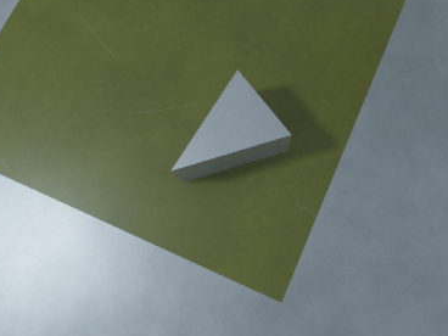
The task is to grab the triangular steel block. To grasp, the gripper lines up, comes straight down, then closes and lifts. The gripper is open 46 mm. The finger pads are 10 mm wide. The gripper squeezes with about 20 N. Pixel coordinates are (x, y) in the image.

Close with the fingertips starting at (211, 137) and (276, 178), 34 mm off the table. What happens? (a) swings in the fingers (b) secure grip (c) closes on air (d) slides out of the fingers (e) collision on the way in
e
